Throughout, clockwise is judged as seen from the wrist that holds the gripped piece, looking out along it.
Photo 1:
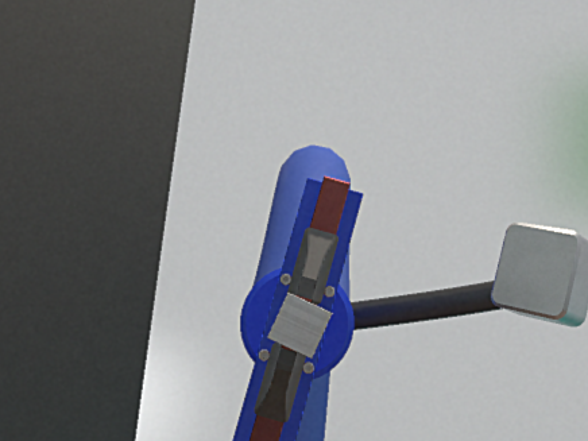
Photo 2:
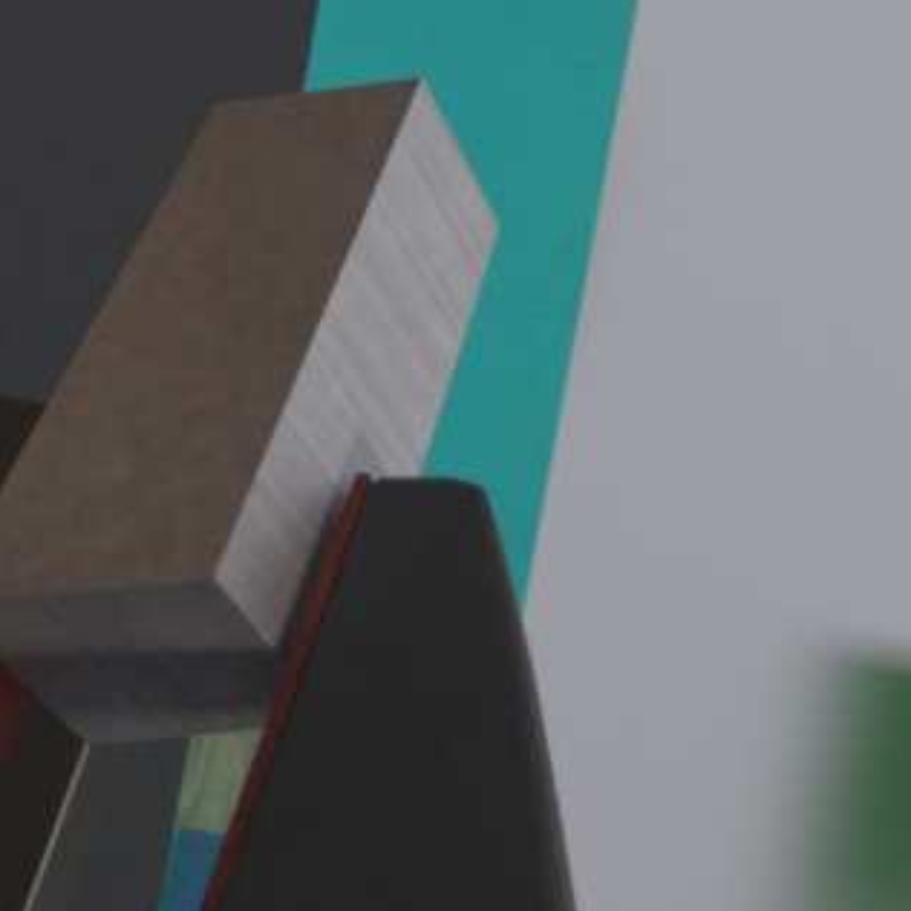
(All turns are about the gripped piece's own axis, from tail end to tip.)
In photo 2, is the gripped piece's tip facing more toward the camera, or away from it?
Away

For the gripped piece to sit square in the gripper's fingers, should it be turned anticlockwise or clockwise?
Clockwise
